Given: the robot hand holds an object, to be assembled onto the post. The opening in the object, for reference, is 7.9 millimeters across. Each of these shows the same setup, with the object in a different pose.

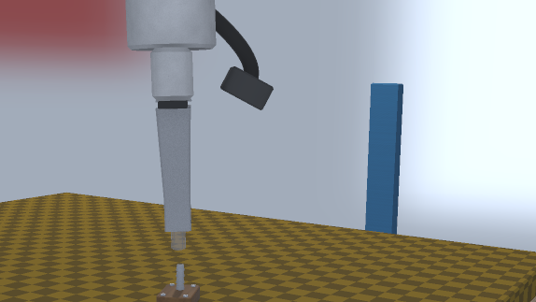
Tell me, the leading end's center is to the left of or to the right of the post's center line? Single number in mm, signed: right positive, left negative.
-1.7
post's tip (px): [180, 264]
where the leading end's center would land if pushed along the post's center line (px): [178, 264]
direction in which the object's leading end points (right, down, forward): [-0.02, 0.95, 0.31]

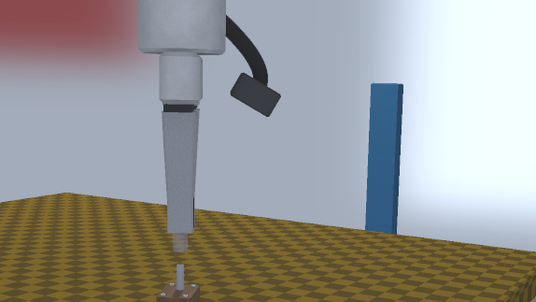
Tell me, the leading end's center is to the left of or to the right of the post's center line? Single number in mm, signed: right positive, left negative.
-0.2
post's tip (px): [180, 264]
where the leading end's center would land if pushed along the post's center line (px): [180, 264]
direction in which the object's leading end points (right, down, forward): [-0.03, 1.00, 0.07]

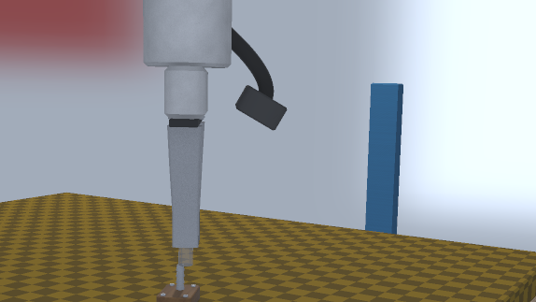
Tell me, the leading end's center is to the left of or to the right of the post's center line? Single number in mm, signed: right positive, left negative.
4.7
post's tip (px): [180, 264]
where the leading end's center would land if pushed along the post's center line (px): [185, 265]
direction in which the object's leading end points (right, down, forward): [-0.02, 0.99, 0.14]

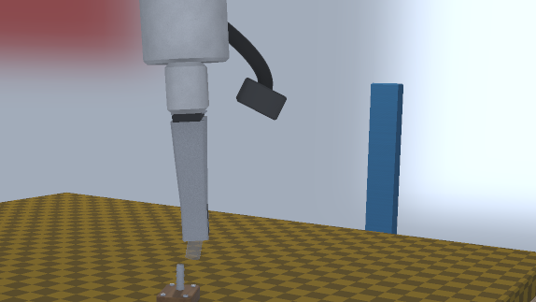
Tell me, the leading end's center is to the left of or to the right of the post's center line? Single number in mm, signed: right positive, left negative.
10.6
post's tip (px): [180, 264]
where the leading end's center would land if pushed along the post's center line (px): [192, 265]
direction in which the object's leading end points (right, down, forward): [-0.13, 0.93, -0.35]
